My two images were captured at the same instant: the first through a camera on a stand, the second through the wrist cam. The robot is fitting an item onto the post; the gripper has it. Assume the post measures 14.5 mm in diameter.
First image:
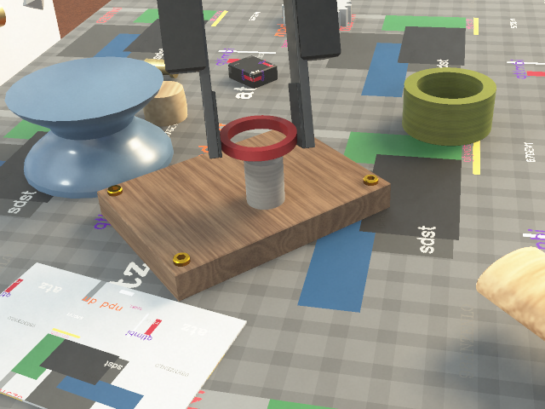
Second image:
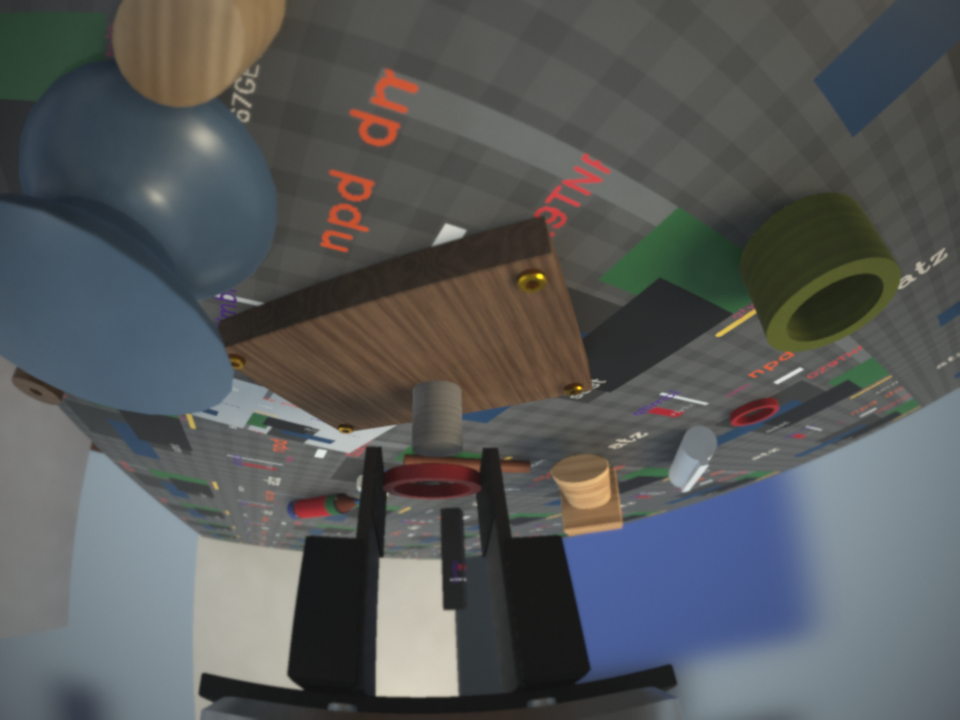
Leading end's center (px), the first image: (258, 142)
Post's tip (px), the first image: (263, 156)
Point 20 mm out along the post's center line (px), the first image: (260, 106)
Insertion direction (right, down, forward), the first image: [0.05, 0.84, 0.54]
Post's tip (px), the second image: (437, 449)
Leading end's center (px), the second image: (432, 475)
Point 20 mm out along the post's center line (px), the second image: (438, 519)
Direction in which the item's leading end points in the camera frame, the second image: [-0.04, -0.87, 0.49]
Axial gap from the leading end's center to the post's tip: 7.0 mm
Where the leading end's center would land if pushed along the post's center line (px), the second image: (431, 452)
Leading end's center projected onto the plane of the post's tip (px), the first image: (259, 159)

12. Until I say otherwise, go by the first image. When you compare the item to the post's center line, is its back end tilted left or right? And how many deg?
0°

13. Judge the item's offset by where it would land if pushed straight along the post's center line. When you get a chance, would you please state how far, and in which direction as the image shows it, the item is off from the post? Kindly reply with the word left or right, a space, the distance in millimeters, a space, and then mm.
left 1.3 mm

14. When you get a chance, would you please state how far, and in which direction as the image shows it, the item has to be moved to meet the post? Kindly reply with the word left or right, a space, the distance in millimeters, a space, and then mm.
right 1.3 mm

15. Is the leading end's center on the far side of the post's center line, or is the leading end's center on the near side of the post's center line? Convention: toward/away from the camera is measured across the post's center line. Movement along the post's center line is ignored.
Near side

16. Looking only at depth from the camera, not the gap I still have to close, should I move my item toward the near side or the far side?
Toward the far side.

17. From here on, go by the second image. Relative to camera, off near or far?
Far
